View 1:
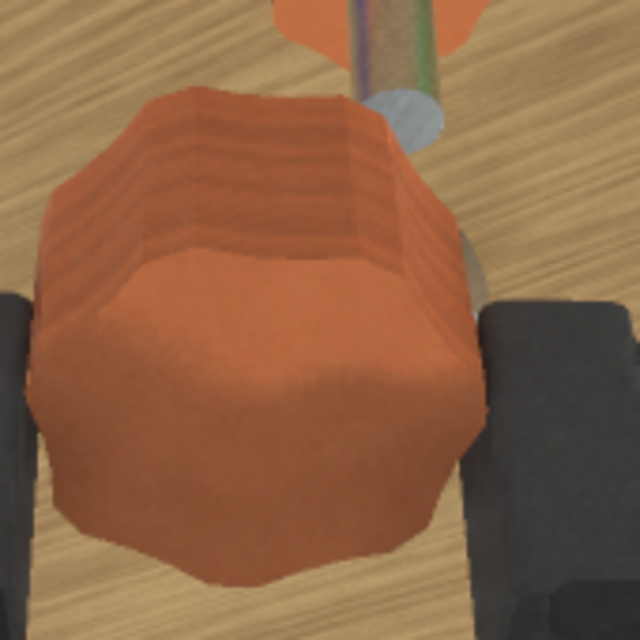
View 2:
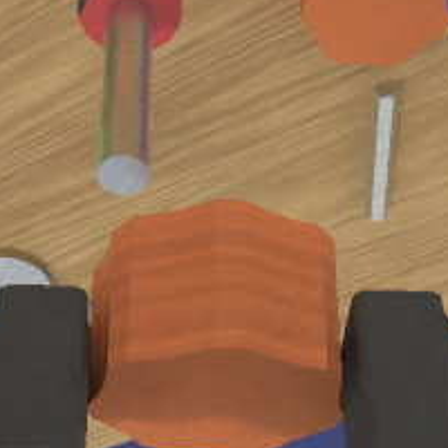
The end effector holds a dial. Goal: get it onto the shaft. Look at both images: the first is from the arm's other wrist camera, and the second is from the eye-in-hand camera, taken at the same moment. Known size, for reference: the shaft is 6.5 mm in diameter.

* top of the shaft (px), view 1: (398, 122)
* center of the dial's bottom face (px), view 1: (247, 257)
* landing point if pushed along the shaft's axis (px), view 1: (246, 111)
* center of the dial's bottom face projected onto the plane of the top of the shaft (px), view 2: (214, 180)
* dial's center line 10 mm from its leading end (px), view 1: (251, 352)

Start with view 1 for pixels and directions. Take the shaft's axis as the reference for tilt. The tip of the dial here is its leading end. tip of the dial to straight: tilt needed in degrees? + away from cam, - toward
-11°

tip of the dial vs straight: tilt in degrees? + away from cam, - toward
+11°

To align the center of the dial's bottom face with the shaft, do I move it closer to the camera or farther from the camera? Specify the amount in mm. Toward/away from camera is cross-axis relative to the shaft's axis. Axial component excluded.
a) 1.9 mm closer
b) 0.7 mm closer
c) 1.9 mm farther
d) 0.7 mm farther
c

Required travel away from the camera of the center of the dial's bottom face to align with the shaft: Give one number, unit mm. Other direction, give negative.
1.9
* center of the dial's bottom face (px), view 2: (216, 267)
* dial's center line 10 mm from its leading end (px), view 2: (217, 346)

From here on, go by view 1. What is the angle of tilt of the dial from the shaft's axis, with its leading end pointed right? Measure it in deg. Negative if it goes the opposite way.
-2

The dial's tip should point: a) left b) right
b
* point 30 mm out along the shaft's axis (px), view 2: (116, 376)
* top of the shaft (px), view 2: (123, 175)

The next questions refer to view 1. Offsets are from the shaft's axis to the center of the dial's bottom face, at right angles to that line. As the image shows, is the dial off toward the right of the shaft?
No
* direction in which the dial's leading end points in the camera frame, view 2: [0.02, -0.91, 0.42]
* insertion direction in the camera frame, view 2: [0.01, -0.81, 0.59]
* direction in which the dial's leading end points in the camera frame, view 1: [0.01, -0.68, 0.74]
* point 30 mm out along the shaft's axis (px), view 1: (422, 459)

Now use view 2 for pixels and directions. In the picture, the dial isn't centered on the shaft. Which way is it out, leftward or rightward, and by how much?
Rightward, 10.9 mm

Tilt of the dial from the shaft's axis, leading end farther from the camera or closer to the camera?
closer
